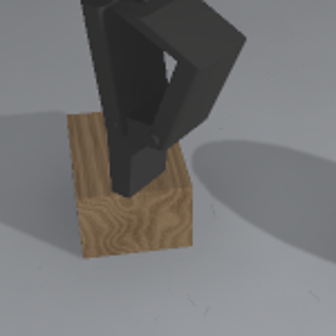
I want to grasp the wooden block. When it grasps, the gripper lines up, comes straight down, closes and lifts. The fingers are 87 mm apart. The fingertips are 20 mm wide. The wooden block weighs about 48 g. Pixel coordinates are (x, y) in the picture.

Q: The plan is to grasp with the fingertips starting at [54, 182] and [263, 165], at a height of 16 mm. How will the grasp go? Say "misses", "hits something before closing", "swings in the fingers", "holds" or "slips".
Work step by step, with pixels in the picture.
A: Way in: clear.
The fingers overlap it by 13 mm from their tips.
Width at the pads: 43 mm
Once gripped, the pads press on it head-on.
Weight: about 48 g
Center of mass: [127, 178], 1 mm horizontally from the middle of where it's gripped
The pads can hold that.
Answer: holds
